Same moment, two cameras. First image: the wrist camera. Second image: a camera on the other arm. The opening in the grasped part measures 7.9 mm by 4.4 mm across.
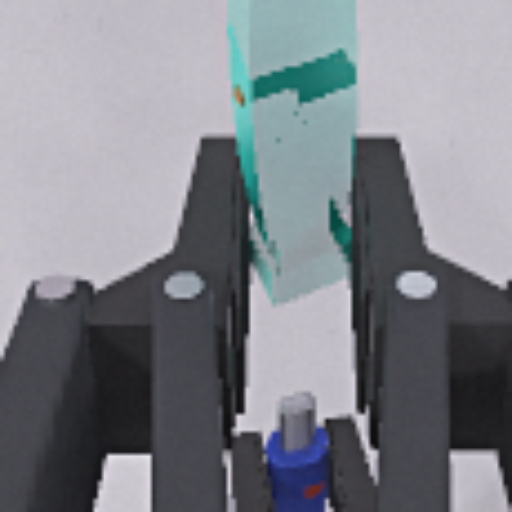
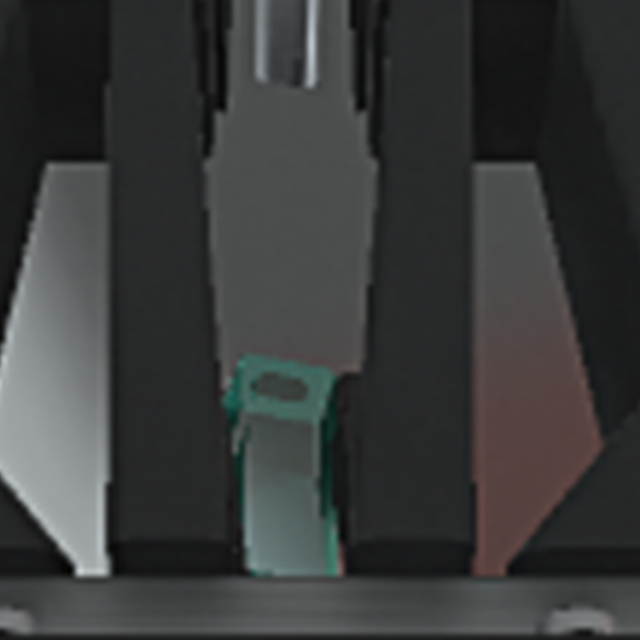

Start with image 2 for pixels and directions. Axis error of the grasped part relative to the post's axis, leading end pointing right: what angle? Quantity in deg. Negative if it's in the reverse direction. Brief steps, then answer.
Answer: Leading end at [279, 386]
30 mm back along its center line: [283, 535]
If it were straight, that would be at [277, 525]
The difference has a component of 5.6 px right
At about 6.91 px/mm, that's 5.6 / 6.91 = 0.8 mm
Its back end leans asin(0.8 / 30) = 2° that way, so its leading end points left
So: -2
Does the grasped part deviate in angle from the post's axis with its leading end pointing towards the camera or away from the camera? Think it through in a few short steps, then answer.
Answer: Leading end at [279, 386]
30 mm back along its center line: [283, 535]
If it were straight, that would be at [277, 525]
The difference has a component of 10.9 px towards the camera
At about 6.23 px/mm, that's 10.9 / 6.23 = 1.7 mm
Its back end leans asin(1.7 / 30) = 3° that way, so its leading end points away from the camera
So: Away
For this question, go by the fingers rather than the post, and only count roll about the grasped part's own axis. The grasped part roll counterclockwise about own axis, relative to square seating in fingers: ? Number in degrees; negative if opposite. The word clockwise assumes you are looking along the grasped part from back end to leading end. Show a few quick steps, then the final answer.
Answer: Across its leading end, its midline runs from [232, 377] to [327, 396]
Square in the fingers, that would run from [230, 393] to [328, 380]
So it's rolled about 24° counterclockwise
So: 24
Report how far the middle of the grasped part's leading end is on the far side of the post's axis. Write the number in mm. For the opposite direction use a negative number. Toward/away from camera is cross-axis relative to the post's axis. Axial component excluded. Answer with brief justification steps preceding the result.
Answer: Image 2: leading end at [279, 386], post at [287, 81]
Image 1: leading end at [301, 266], post at [296, 401]
Let g be the gap along the axis, d the offset away from image 2's camera, and s the offset to the right in image 2
s ≈ -0.4 mm
In image 2 it looks 40.8 mm out along the axis: 0.76 g - 0.65 d = 40.8
In image 1 it looks 20.4 mm out along the axis: 0.47 g + 0.87 d - 0.14 s = 20.4
Solving: g = 50.4 mm, d = -3.8 mm
So: -3.8
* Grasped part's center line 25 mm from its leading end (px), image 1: [297, 172]
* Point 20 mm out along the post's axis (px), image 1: [295, 347]
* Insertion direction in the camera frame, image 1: [0.00, 0.59, 0.81]
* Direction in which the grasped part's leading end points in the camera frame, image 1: [0.02, 0.54, 0.84]
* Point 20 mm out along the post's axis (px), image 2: [285, 202]
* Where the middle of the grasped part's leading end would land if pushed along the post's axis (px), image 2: [283, 102]
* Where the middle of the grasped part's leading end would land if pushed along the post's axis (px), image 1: [301, 419]
